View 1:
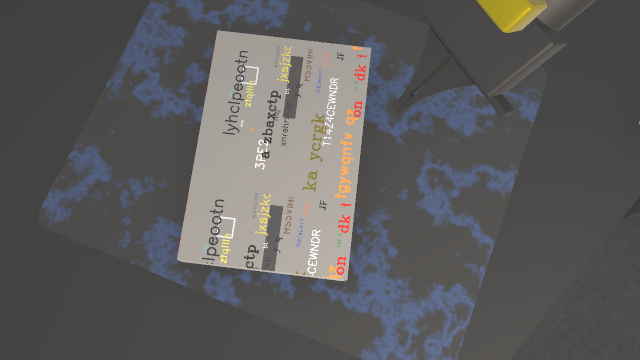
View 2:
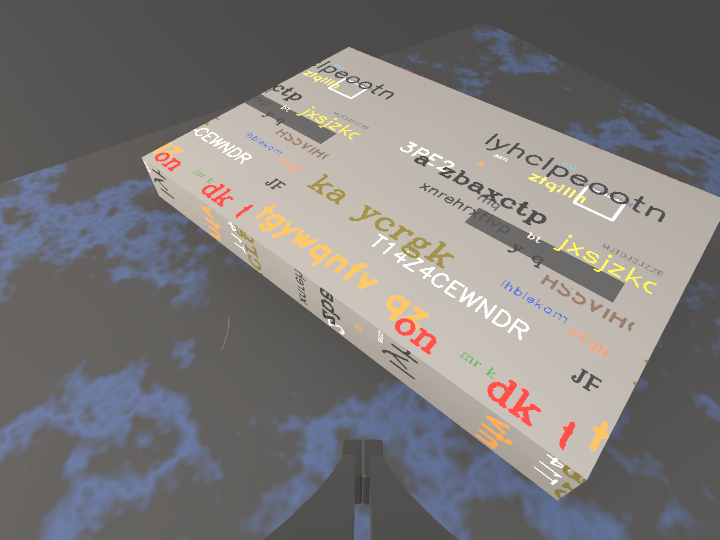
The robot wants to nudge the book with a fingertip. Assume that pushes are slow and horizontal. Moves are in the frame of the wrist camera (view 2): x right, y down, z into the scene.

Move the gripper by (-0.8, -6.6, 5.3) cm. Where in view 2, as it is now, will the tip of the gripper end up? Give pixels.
(342, 239)

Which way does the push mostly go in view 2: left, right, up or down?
up

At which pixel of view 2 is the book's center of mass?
(418, 198)

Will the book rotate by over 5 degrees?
Yes
